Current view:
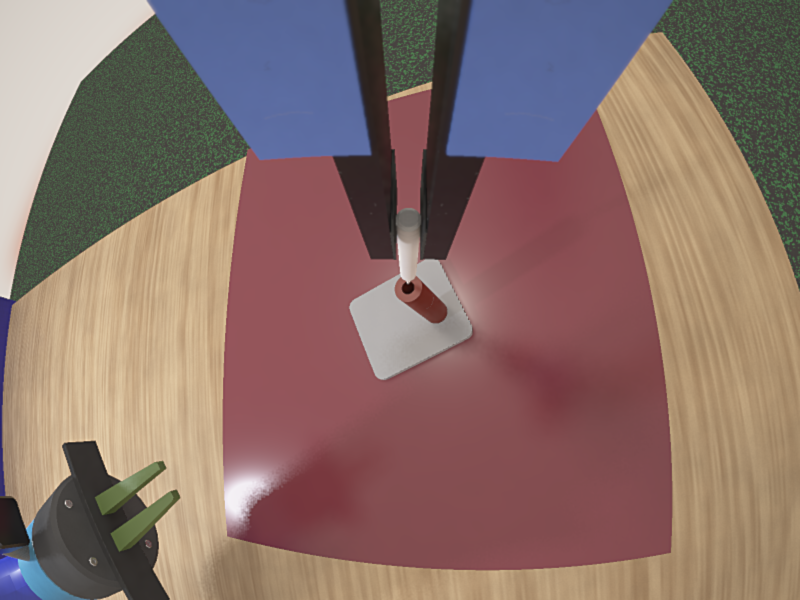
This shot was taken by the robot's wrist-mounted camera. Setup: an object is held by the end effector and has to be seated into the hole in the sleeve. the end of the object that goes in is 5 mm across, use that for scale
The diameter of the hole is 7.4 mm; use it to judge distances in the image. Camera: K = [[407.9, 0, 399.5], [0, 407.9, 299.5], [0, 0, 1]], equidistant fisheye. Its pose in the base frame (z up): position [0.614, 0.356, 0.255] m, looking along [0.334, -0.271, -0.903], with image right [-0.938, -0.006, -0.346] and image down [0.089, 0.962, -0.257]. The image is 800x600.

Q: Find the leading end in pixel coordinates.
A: (408, 282)
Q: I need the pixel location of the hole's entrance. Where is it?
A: (408, 287)
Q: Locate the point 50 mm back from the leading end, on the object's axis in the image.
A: (408, 260)
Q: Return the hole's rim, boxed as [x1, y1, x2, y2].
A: [401, 281, 414, 294]
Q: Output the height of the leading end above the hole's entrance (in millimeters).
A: 0.3 mm
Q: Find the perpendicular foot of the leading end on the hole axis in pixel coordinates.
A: (407, 287)
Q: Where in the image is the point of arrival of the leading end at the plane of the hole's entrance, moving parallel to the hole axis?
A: (408, 282)
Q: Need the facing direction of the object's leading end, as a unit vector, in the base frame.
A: [0.33, -0.14, -0.94]
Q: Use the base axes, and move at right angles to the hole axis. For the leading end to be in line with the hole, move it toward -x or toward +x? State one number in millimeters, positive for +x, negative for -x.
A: 0.1
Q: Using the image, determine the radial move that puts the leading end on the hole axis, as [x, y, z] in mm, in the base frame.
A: [0.1, 2.7, 0.0]
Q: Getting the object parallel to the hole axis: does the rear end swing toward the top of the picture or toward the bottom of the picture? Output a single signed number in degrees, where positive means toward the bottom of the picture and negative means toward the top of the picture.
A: -8
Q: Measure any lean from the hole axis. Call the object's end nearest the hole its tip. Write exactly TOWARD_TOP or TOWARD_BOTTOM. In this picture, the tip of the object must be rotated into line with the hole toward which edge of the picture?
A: TOWARD_BOTTOM
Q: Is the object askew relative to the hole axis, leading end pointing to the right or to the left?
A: left
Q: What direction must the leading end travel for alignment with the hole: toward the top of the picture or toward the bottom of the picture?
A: down
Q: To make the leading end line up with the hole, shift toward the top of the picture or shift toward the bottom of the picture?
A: down
